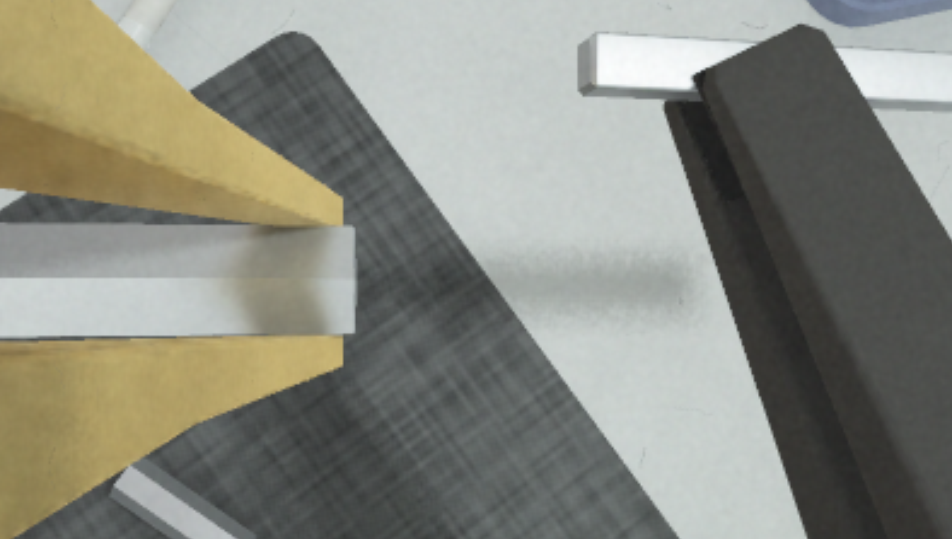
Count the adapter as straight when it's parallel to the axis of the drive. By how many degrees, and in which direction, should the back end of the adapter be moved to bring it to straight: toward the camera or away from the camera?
4°, toward the camera
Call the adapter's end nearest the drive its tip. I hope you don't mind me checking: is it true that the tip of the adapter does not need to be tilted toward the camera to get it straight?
Yes
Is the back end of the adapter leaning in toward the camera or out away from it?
away
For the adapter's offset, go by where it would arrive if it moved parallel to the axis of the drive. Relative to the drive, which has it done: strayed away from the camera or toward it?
away
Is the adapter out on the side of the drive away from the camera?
Yes
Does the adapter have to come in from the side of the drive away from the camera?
Yes
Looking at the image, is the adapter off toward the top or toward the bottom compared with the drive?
It's off toward the bottom of the image.
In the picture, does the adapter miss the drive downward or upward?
It misses downward in the picture.
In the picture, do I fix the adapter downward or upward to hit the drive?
Fix it upward in the picture.
